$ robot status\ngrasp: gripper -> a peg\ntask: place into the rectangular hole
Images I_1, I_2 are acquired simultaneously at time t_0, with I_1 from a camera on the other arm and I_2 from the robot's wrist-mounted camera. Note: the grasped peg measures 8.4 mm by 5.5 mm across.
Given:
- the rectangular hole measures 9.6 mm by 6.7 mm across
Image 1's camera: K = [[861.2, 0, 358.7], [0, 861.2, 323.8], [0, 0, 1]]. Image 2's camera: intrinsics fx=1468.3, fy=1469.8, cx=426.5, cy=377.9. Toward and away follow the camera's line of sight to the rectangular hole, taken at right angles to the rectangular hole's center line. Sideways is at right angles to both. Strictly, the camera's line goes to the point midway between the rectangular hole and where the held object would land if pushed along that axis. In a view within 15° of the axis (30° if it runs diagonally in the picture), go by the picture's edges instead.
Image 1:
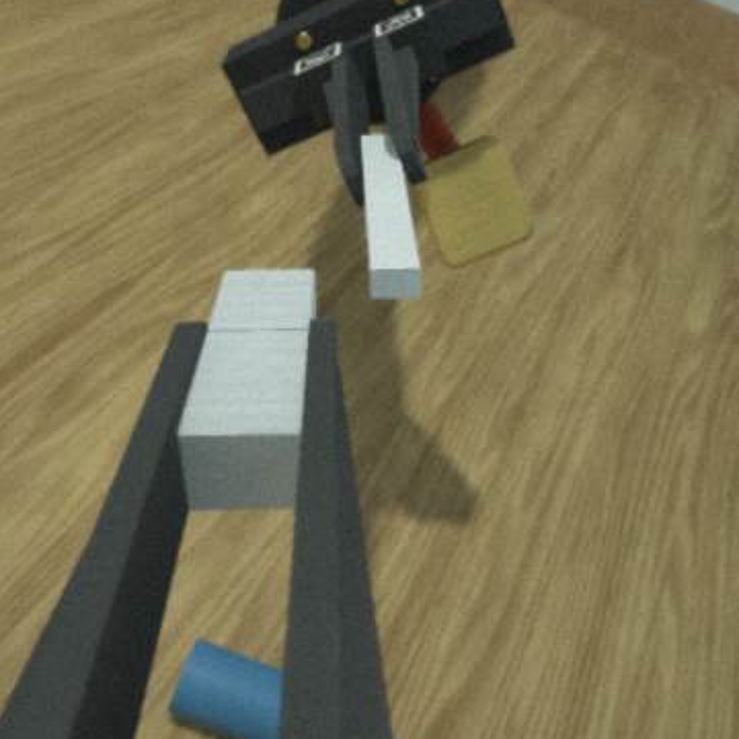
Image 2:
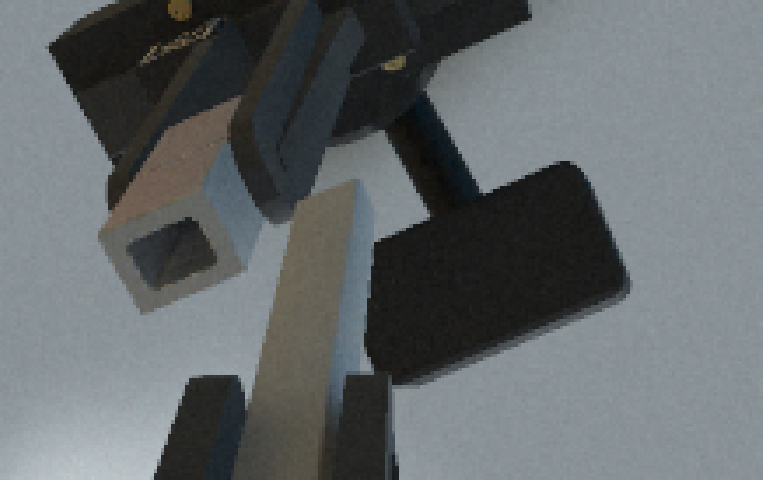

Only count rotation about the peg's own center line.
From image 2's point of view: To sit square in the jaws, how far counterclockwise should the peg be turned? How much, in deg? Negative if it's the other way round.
-22
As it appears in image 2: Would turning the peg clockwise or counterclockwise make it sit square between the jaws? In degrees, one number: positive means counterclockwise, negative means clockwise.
-22
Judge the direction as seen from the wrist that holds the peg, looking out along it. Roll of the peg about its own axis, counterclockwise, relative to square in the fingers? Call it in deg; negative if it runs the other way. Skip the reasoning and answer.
22
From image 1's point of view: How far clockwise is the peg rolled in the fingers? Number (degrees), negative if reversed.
22
